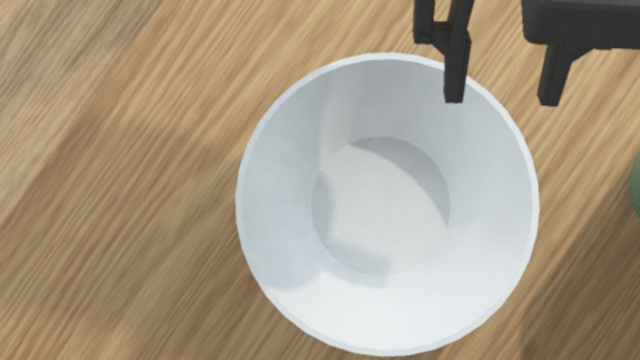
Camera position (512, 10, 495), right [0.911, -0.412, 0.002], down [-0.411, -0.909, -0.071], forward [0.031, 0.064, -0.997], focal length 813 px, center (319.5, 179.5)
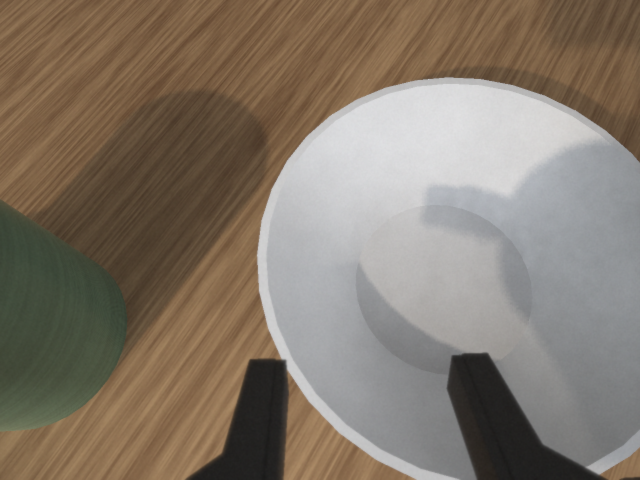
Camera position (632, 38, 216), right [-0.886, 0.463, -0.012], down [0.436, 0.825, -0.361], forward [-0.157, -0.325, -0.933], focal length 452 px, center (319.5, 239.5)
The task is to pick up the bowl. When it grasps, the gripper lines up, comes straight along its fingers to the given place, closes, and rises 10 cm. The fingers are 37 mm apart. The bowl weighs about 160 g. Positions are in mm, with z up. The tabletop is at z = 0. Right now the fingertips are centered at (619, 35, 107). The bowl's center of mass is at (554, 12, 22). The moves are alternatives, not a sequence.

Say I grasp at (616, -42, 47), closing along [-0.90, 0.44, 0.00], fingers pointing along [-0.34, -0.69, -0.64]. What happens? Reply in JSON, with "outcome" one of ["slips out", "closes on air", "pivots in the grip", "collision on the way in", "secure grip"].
{"outcome": "pivots in the grip"}

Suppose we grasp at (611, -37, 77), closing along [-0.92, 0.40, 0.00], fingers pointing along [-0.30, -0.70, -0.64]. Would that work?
No.
